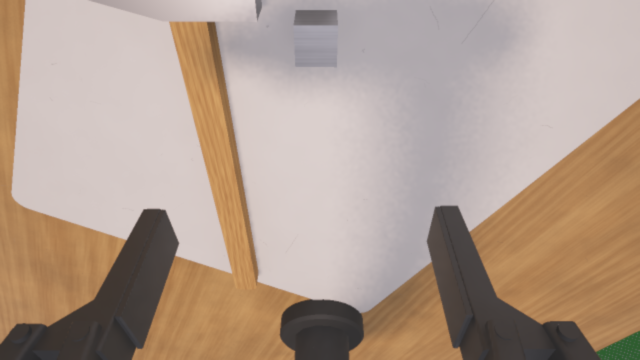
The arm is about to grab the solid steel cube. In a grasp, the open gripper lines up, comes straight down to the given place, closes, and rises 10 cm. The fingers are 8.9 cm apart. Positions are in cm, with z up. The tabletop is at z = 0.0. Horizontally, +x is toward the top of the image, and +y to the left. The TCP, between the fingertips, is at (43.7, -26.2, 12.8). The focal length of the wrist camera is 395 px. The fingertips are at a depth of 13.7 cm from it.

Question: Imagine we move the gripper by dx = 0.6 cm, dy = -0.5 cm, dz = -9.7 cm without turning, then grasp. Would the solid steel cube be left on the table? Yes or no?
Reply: Yes

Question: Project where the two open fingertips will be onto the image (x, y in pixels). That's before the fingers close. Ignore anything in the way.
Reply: (232, 78) and (404, 75)

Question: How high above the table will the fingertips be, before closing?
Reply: 3.1 cm
